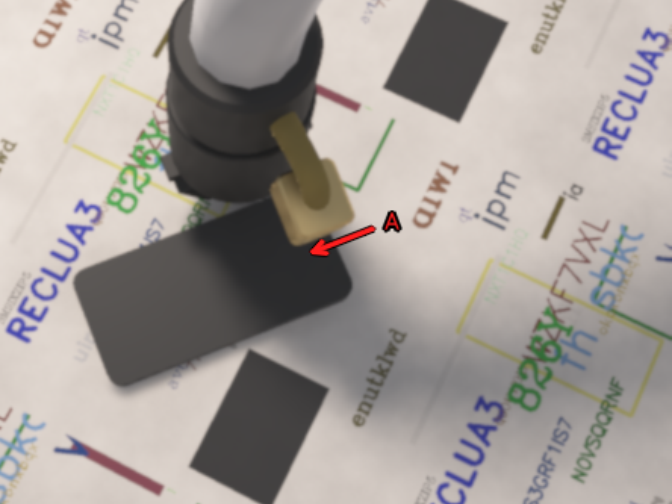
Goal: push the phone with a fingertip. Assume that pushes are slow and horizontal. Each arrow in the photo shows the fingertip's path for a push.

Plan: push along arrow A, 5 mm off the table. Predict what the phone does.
It slides along with almost no turn.
